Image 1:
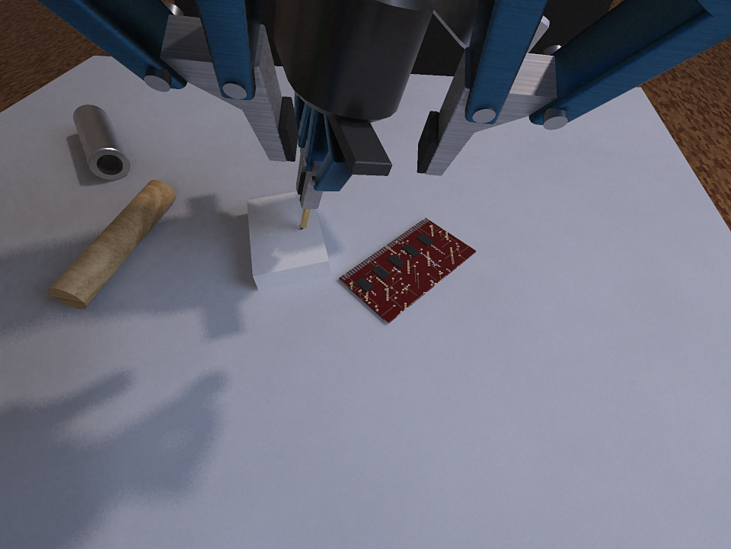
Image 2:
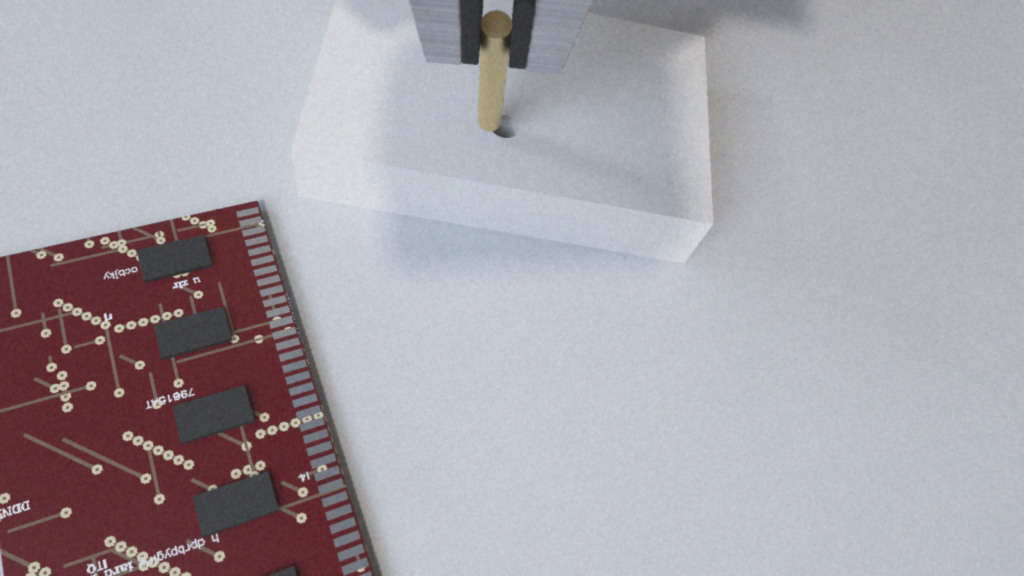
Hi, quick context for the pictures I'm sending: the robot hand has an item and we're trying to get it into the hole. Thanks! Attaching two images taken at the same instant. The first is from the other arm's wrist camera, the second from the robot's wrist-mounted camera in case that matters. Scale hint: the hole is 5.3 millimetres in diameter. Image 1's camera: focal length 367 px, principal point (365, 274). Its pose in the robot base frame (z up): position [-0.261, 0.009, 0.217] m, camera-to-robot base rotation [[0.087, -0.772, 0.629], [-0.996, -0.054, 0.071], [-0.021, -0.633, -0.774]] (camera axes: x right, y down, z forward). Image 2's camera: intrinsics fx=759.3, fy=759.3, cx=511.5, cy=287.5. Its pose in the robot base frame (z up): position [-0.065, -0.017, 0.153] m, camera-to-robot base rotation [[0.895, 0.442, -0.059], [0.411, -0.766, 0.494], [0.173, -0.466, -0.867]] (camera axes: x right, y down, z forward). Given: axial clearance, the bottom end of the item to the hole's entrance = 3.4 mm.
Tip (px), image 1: (303, 225)
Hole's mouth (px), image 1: (300, 227)
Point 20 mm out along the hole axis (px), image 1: (295, 203)
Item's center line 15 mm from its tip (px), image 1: (307, 209)
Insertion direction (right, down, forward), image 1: [0.02, 0.63, 0.77]
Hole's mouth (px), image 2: (504, 126)
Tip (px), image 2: (489, 119)
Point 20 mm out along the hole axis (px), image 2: (525, 42)
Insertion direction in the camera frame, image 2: [-0.17, 0.47, 0.87]
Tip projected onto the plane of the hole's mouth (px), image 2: (486, 132)
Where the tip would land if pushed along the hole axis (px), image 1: (304, 229)
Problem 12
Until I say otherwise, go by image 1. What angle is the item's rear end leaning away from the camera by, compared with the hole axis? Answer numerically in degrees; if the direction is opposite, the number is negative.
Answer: -5
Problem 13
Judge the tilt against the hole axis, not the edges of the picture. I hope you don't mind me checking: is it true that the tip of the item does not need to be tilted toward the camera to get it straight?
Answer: No
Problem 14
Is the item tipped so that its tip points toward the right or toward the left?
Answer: Its tip points toward the left.
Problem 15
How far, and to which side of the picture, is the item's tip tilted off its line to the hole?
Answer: 17° to the left
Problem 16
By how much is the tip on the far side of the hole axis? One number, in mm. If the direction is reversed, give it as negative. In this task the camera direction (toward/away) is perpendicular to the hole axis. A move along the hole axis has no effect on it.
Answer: -3.0
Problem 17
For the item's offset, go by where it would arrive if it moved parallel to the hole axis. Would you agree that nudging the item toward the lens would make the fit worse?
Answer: Yes
